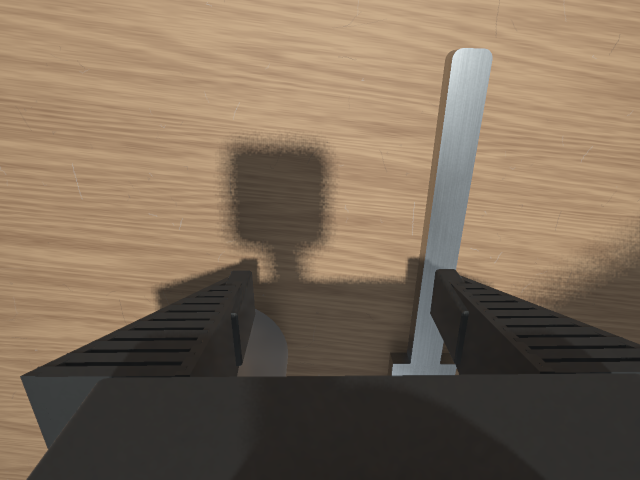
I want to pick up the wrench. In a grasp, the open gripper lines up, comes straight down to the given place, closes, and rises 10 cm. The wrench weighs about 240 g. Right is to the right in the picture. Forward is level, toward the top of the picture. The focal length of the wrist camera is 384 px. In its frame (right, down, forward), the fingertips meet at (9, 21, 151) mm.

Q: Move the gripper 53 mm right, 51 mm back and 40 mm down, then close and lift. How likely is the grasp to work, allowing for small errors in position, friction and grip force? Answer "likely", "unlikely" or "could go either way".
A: likely

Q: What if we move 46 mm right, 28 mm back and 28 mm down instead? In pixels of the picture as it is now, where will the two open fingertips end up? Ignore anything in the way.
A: (361, 313) and (504, 312)

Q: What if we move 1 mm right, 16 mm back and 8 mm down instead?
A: (262, 317) and (425, 315)

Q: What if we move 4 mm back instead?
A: (254, 301) and (431, 300)

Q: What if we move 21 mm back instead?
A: (257, 338) and (426, 337)

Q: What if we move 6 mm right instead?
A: (270, 293) and (448, 292)
